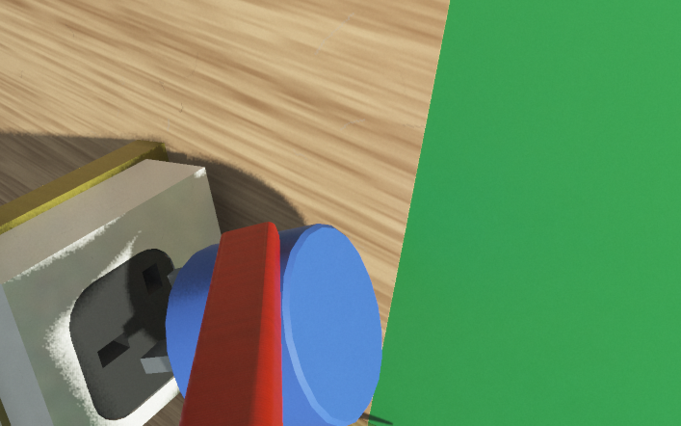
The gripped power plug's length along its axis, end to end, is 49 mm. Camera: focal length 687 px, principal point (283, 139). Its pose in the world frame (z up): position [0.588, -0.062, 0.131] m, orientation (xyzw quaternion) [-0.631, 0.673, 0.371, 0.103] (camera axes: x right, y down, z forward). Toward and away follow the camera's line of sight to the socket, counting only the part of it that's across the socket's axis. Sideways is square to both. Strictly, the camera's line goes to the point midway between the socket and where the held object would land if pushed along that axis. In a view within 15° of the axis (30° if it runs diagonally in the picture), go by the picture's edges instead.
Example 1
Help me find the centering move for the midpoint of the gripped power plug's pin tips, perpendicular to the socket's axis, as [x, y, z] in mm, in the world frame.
[-2.1, 0.0, -0.1]

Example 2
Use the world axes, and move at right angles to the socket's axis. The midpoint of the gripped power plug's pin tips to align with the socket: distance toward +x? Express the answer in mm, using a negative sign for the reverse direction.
-2.1

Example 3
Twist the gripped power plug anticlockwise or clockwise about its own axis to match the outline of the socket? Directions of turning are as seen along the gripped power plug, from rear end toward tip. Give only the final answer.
anticlockwise

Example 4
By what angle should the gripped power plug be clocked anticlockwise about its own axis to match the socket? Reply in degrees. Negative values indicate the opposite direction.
+4

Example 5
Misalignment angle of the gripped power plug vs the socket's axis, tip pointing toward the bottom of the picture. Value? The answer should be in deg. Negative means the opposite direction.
+19

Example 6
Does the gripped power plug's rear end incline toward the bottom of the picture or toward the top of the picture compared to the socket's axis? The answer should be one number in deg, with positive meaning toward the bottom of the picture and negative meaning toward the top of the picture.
-19

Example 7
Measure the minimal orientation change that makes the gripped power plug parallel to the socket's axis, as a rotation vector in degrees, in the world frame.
[-14, 0, -13]

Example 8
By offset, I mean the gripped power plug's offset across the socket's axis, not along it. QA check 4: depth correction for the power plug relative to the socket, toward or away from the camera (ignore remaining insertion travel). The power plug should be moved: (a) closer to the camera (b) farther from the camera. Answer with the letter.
b

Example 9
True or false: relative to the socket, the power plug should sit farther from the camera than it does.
True

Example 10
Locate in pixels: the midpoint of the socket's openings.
(136, 333)

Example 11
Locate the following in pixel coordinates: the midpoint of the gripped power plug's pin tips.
(169, 340)

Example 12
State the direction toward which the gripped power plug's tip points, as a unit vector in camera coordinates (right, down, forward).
[-0.83, 0.23, 0.50]

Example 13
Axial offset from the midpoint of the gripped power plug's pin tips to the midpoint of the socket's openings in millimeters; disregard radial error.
14.0 mm

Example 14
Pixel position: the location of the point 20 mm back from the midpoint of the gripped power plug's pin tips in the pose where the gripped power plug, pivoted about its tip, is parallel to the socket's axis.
(226, 362)

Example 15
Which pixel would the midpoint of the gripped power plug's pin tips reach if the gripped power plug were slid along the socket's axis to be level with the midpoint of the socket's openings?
(133, 326)
